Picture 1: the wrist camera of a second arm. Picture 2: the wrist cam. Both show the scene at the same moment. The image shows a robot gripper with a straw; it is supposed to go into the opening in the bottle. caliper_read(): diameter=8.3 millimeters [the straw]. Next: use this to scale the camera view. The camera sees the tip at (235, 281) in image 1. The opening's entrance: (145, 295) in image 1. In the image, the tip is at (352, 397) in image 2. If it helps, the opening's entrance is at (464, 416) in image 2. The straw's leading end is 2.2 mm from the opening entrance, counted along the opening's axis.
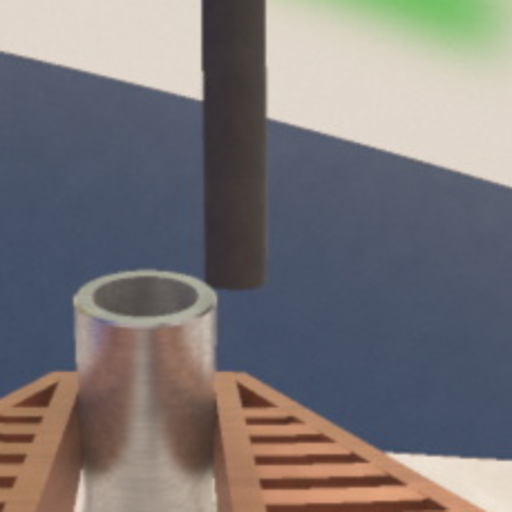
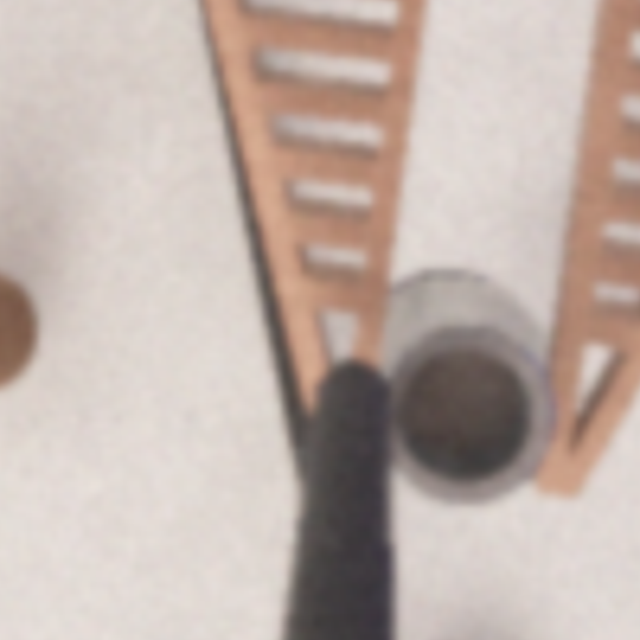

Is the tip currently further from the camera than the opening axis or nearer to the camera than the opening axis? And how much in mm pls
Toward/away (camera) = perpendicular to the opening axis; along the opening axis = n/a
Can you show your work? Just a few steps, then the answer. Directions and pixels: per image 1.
Tip at (235, 281), opening at (145, 295)
Gap along the axis ≈ 2.2 mm
Pushed straight in, it lands at (234, 297)
Its miss has a component of 0.9 px nearer to the camera
Scale that way ≈ 2.89 px/mm
Offset = 0.9 / 2.89 = 0.3 mm
Final answer: nearer, 0.3 mm
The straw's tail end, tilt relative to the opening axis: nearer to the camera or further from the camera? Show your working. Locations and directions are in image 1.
If it were straight, the straw would be seen about 68° from end-on
It's seen about 74° from end-on
Its tail end leans 74 - 68 = 6° further from the camera, so its tip points nearer to the camera
Final answer: further
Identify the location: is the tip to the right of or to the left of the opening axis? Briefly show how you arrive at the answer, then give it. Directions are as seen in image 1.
Tip at (235, 281), opening at (145, 295)
Gap along the axis ≈ 2.2 mm
Pushed straight in, it lands at (234, 297)
Its miss has a component of 89.7 px to the right
Scale that way ≈ 7.48 px/mm
Offset = 89.7 / 7.48 = 12.0 mm
Final answer: right
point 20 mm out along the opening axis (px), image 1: (143, 150)
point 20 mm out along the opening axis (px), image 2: (470, 432)
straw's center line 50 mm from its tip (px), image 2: (346, 506)
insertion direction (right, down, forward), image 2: [0.00, -0.09, 1.00]
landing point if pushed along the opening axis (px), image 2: (352, 396)
